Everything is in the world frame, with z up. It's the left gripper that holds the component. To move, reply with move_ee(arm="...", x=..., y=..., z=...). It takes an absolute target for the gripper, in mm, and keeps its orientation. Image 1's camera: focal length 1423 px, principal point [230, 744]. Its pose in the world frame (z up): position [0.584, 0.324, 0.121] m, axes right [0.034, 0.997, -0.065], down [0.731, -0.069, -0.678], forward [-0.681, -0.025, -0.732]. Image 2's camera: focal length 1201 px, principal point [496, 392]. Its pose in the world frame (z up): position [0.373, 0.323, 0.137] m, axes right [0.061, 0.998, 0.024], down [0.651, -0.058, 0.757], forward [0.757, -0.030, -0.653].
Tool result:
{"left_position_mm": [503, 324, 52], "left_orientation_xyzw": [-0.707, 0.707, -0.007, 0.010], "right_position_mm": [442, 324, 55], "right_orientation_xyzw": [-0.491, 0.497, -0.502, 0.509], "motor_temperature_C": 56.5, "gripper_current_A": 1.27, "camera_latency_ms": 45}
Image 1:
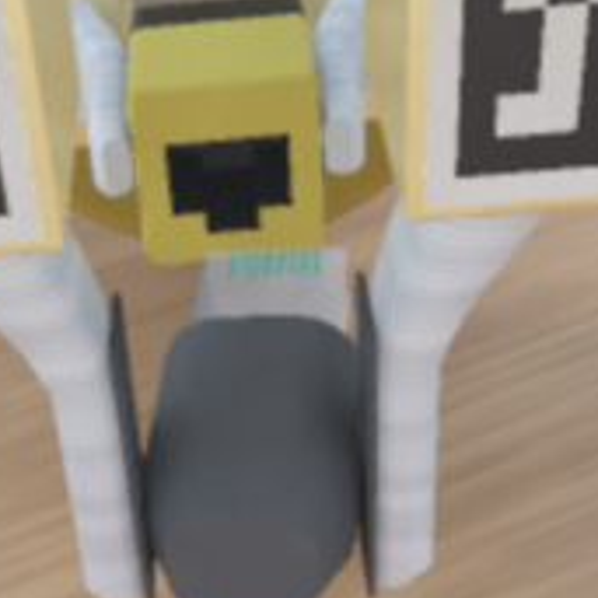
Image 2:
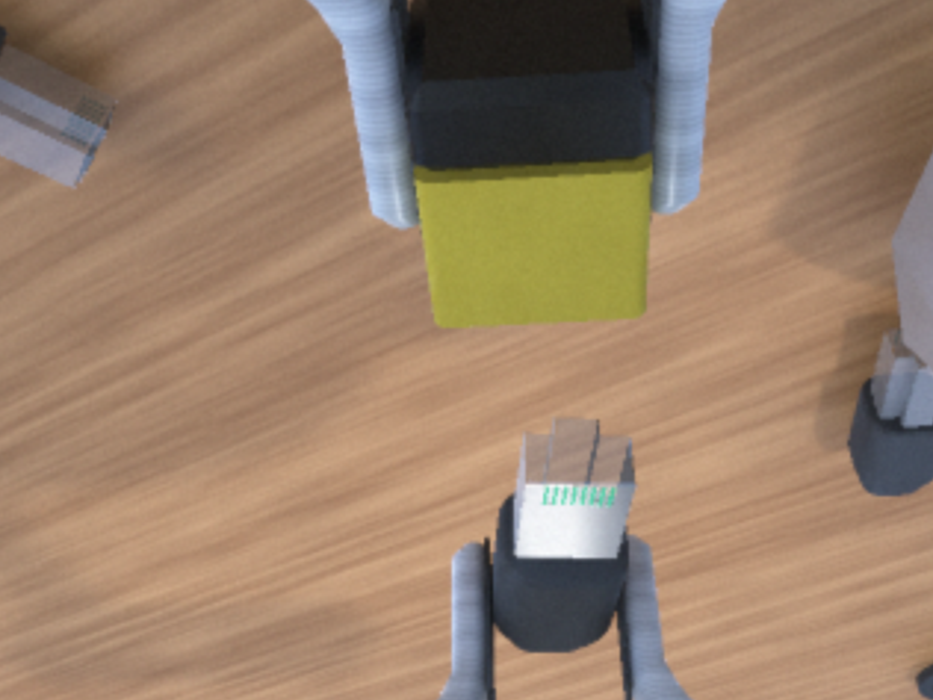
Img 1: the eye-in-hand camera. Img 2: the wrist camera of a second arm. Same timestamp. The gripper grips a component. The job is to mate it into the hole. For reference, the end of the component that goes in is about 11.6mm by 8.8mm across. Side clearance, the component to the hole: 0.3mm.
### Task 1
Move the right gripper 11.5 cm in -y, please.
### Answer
move_ee(arm="right", x=442, y=209, z=55)

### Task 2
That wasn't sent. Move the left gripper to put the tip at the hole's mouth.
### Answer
move_ee(arm="left", x=476, y=321, z=49)
